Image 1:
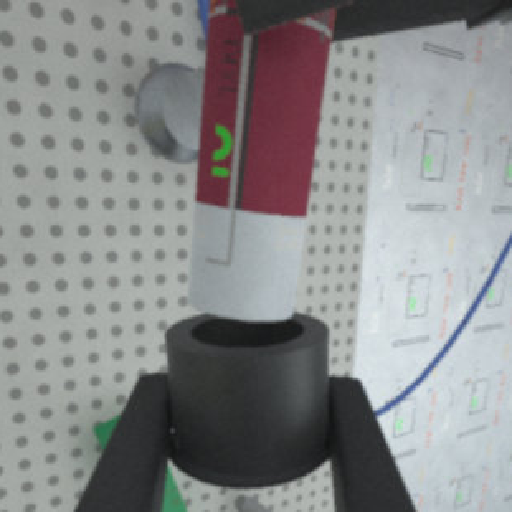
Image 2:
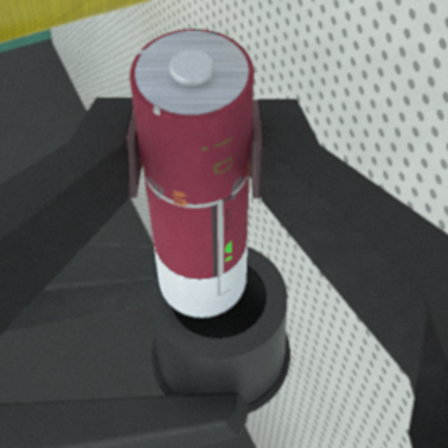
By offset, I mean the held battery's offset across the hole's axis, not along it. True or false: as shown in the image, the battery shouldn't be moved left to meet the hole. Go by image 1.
True

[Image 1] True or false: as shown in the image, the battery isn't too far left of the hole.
False

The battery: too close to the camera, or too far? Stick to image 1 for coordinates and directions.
Too close

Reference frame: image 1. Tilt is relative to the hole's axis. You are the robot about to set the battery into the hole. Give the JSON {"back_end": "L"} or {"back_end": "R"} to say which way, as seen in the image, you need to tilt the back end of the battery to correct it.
{"back_end": "L"}

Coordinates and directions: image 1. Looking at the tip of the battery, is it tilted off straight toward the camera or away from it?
Toward

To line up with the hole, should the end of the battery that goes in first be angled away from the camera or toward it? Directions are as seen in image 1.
away

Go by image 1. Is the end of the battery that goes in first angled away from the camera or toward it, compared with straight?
toward
